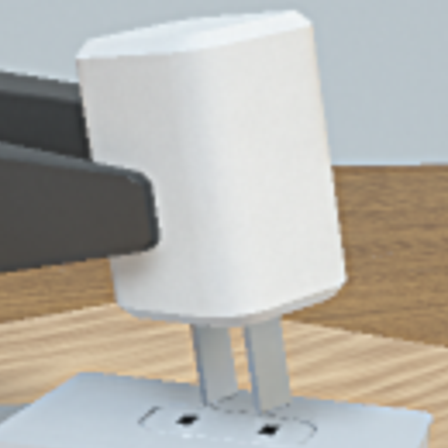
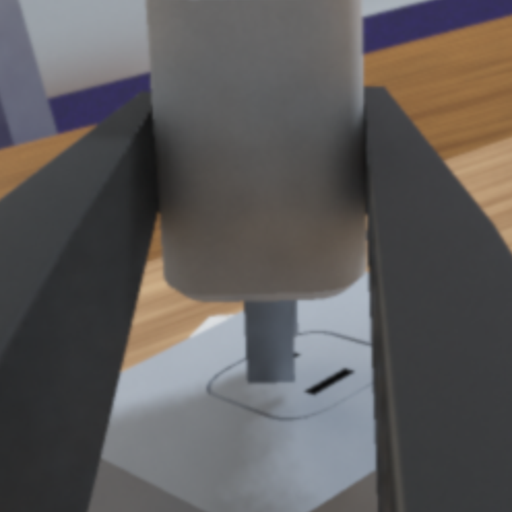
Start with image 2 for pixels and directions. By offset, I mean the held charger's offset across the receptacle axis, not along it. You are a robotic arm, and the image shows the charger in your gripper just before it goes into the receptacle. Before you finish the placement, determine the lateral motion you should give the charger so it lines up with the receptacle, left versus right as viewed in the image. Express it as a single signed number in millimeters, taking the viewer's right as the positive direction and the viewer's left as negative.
+3.3 mm

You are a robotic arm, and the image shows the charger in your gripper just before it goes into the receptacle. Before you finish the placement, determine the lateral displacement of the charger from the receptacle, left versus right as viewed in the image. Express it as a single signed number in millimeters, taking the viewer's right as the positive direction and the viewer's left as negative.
-3.3 mm

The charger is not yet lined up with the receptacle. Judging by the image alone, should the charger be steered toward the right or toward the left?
Toward the right

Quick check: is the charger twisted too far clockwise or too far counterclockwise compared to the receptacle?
clockwise

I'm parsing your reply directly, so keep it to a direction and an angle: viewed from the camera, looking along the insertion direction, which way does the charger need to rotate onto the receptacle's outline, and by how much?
counterclockwise 39°

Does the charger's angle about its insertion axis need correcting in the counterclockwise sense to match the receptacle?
Yes.

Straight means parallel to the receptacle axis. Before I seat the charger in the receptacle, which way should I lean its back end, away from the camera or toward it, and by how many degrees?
Away from the camera, by 8 degrees.

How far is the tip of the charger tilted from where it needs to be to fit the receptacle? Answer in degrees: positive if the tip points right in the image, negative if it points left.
-11°

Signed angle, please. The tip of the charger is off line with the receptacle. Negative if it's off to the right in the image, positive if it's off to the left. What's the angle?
11°

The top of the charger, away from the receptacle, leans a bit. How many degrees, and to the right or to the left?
11° to the right
